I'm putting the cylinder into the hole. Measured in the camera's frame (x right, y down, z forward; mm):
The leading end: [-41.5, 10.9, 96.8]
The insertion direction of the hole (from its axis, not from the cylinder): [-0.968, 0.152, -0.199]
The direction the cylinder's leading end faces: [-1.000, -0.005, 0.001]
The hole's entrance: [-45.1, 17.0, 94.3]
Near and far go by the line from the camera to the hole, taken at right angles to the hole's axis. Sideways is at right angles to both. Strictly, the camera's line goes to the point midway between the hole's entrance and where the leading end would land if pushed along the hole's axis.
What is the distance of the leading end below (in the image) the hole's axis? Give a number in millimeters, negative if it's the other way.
-6

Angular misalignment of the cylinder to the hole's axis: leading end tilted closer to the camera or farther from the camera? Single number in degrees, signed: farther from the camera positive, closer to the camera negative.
+11

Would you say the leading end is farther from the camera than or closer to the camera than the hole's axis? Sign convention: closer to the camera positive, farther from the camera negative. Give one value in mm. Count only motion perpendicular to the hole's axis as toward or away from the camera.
-1

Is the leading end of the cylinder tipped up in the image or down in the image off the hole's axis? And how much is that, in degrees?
10 degrees up
